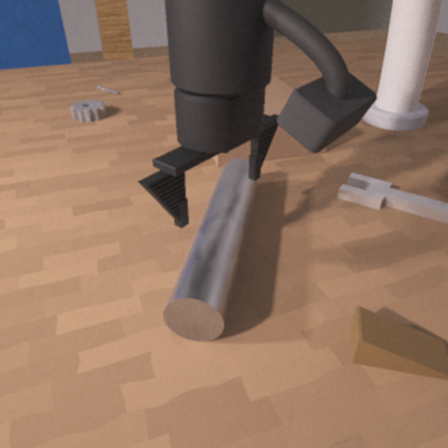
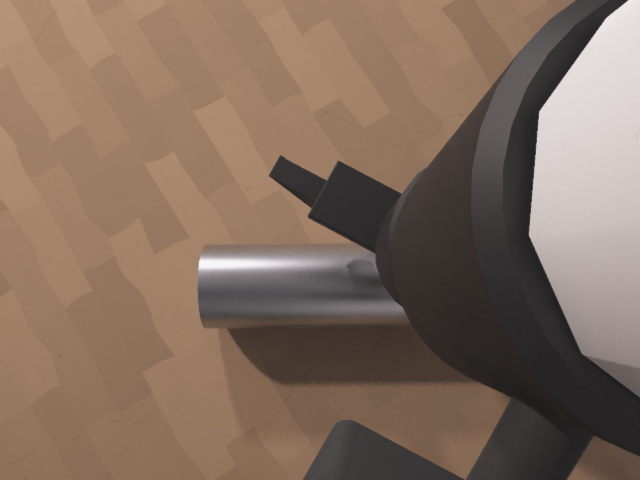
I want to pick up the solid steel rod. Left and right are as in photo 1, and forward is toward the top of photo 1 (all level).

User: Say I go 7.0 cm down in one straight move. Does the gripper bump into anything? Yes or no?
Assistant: Yes
